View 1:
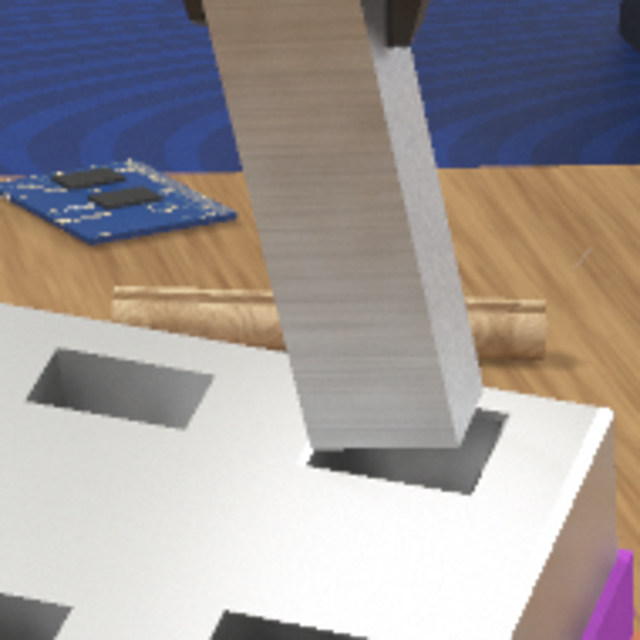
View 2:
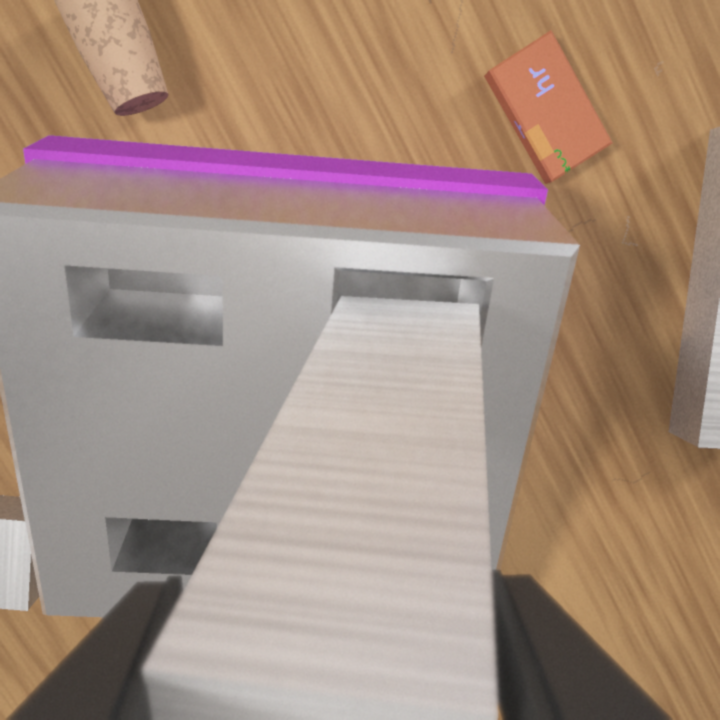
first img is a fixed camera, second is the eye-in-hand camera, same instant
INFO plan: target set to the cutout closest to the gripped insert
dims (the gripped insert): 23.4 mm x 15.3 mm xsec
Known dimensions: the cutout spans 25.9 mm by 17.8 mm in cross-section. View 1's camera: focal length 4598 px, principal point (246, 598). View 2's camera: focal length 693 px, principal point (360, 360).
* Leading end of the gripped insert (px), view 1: (397, 419)
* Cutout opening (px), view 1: (404, 439)
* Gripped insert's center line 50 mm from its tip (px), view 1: (332, 133)
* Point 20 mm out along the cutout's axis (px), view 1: (397, 336)
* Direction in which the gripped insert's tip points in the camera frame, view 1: [0.21, 0.81, 0.56]
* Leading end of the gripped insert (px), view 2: (407, 341)
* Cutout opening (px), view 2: (408, 324)
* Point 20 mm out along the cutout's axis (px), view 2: (419, 380)
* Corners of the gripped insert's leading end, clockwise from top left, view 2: (341, 296), (478, 304), (471, 386), (340, 376)
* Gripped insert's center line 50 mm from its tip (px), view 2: (370, 512)
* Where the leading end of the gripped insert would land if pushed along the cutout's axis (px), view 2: (405, 329)
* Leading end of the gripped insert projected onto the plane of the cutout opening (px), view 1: (399, 443)
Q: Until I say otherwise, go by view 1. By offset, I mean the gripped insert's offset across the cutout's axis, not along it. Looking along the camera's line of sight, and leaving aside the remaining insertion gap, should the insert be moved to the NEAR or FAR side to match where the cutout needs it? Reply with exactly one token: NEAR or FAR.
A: FAR
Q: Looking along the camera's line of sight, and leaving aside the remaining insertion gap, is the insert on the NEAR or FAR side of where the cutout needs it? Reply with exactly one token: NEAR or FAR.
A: NEAR
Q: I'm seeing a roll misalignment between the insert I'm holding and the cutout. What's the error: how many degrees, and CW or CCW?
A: 4° CCW
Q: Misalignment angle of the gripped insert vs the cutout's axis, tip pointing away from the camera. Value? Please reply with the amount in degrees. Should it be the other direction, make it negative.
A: -8
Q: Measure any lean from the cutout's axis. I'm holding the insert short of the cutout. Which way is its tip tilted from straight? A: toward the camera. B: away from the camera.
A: A
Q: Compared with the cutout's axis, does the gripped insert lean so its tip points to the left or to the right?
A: Right
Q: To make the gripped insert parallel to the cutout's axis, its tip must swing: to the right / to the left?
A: Left
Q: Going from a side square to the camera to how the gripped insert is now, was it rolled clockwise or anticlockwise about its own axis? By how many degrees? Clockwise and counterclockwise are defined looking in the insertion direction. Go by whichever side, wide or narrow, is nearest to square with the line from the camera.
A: Clockwise, 22°
